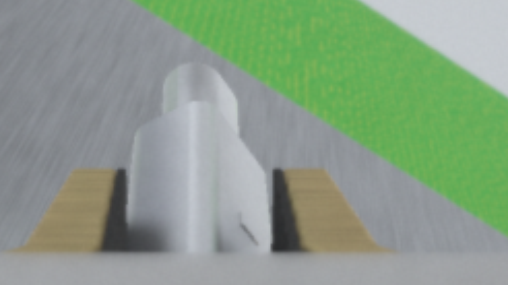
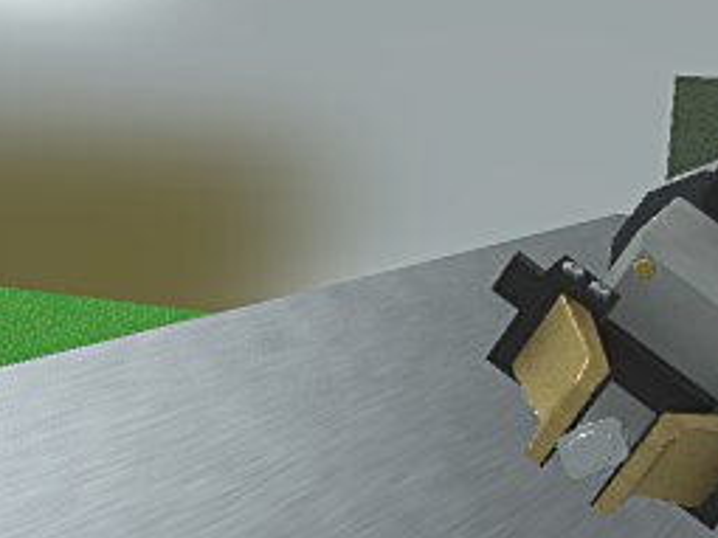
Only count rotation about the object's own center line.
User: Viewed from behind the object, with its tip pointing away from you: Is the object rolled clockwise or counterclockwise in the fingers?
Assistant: counterclockwise
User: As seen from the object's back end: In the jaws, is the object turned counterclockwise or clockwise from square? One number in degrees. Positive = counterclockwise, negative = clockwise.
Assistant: 31
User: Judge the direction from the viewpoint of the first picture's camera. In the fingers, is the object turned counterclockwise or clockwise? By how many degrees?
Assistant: counterclockwise, 31°
